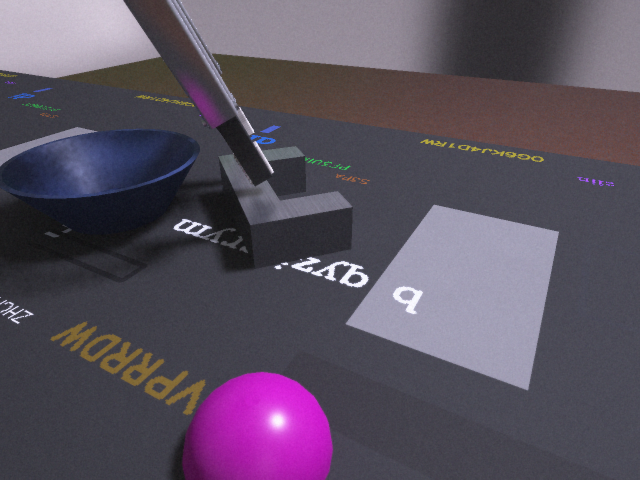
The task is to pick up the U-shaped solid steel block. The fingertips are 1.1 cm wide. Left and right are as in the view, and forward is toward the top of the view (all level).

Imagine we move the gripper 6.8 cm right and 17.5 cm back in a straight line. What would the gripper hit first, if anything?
Nothing
